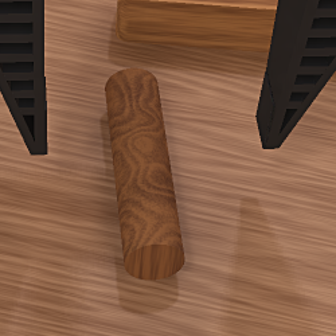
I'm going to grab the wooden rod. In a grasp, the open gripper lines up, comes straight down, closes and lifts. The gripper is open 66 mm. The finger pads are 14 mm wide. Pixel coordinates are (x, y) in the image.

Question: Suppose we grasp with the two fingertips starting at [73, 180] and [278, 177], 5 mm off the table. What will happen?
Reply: It's held firmly, and lifts cleanly.
